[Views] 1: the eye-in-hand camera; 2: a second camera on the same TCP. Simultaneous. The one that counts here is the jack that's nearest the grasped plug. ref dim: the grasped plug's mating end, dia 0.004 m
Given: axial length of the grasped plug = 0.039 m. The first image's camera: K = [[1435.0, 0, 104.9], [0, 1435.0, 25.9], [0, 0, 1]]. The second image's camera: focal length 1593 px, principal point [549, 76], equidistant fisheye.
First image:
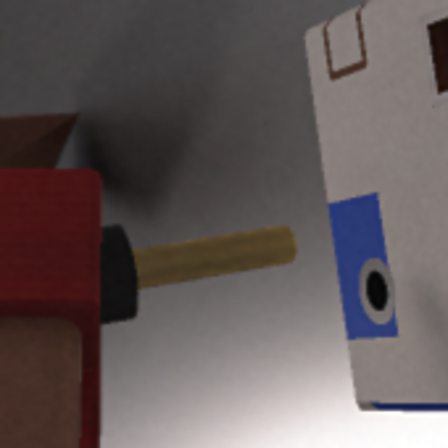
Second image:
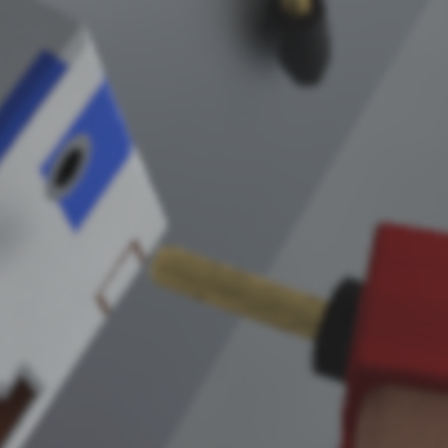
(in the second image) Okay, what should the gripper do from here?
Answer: Swing the grasped plug's tail end 8.9° toward the bottom of the picture, pivoting on its leading end. Move the grasped plug 3.6 mm toward the top of the picture and 4.9 mm to the near side. Then push it straight in.
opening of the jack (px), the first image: [377, 290]
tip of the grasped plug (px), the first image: [292, 243]
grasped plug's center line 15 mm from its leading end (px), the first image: [153, 266]
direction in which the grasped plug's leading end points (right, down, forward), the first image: [0.96, -0.12, 0.26]
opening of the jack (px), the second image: [68, 168]
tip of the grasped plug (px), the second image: [157, 263]
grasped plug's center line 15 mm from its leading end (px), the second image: [302, 315]
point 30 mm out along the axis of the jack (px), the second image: [342, 320]
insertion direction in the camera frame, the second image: [-0.88, -0.43, 0.19]
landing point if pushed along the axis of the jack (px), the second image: [68, 211]
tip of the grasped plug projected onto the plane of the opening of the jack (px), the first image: [380, 235]
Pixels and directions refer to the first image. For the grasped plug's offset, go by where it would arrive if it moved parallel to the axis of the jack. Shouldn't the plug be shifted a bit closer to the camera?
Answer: No
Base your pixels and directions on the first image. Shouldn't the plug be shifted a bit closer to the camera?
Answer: No
